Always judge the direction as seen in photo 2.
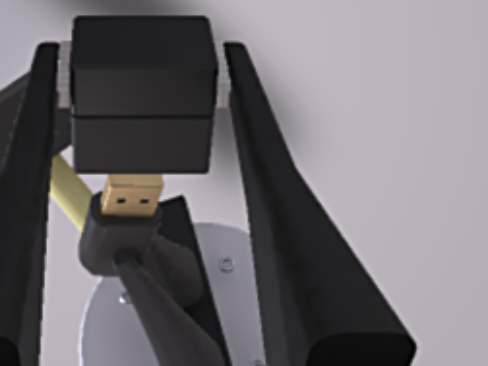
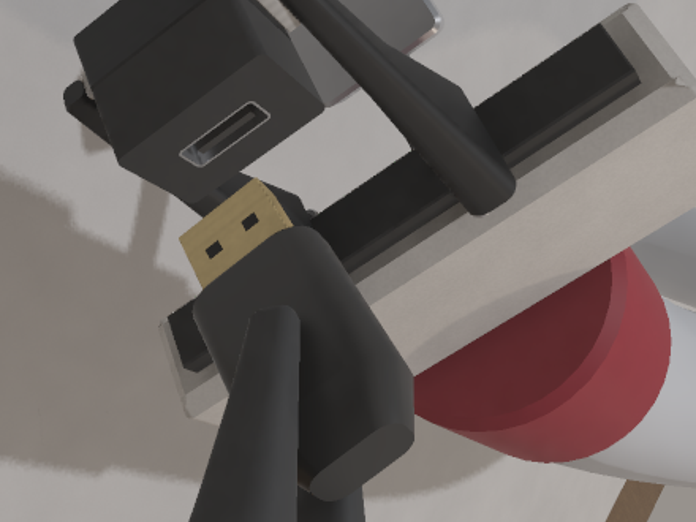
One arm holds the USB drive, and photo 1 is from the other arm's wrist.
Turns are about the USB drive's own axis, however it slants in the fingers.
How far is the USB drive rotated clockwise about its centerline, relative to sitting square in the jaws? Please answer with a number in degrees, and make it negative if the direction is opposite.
-5

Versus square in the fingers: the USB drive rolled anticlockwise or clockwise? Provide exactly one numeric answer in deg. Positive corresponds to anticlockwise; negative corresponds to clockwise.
5
